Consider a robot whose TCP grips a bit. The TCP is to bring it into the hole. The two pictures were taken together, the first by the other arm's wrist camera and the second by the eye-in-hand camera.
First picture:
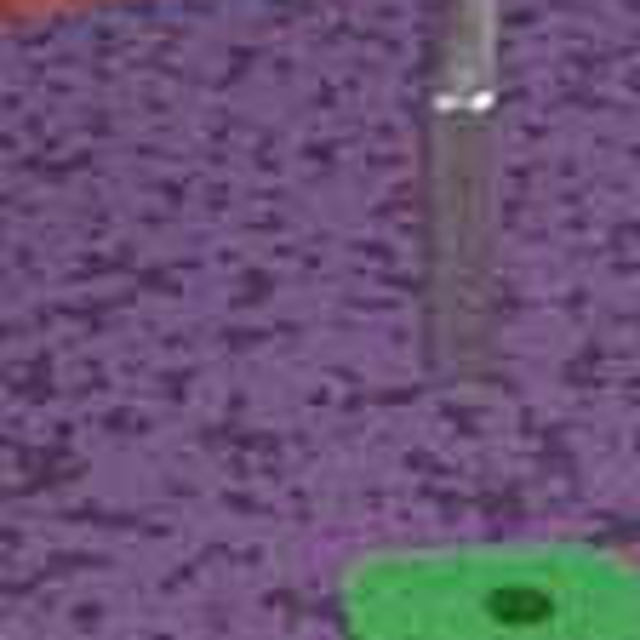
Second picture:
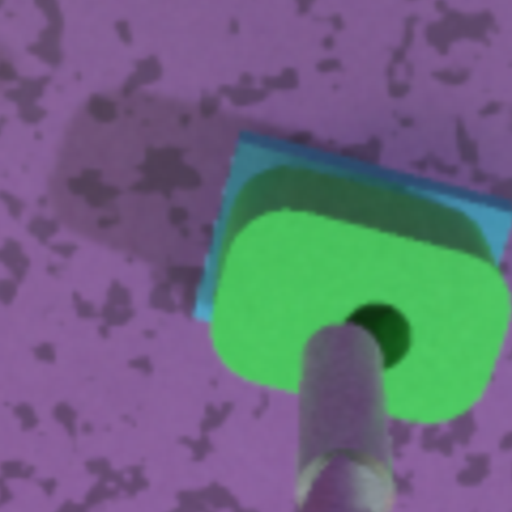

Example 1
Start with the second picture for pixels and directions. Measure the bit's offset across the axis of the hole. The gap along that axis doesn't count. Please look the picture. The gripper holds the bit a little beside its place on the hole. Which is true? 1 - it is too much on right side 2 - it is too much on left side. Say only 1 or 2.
2
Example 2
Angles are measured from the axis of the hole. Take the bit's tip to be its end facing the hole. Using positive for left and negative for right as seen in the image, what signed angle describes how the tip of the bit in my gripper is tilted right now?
-2°
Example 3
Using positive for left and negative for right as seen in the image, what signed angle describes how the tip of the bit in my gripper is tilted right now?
-2°
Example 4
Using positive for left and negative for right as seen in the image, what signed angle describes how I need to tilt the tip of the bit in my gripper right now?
2°
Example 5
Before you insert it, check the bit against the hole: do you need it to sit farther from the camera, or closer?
Farther
